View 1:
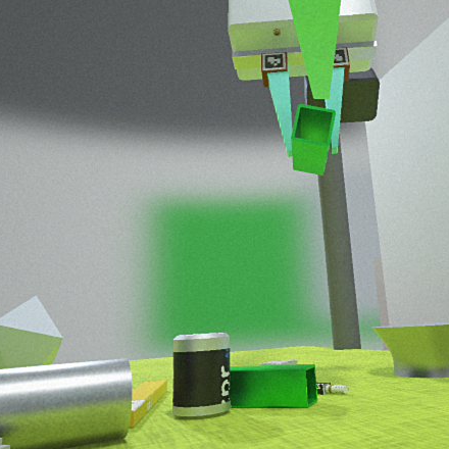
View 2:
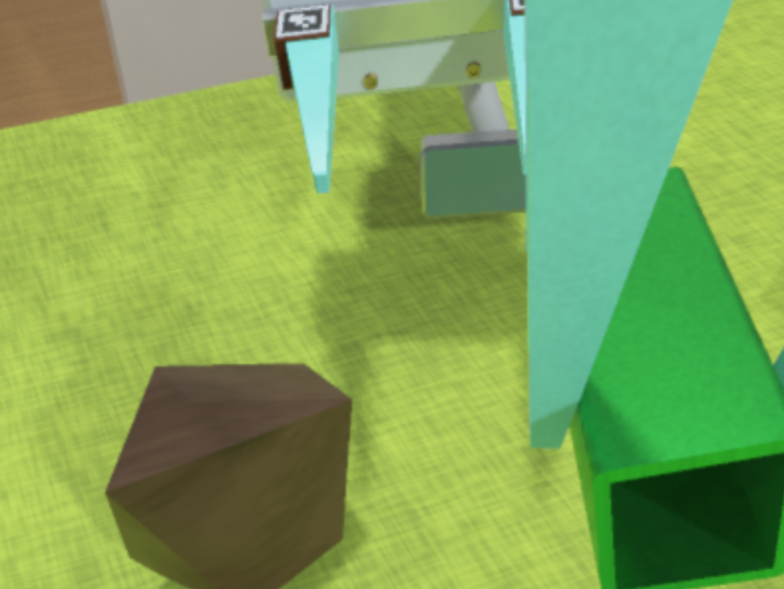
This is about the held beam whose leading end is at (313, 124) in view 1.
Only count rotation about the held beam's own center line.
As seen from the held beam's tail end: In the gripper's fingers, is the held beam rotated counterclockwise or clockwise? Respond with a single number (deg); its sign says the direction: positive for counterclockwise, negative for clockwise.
15
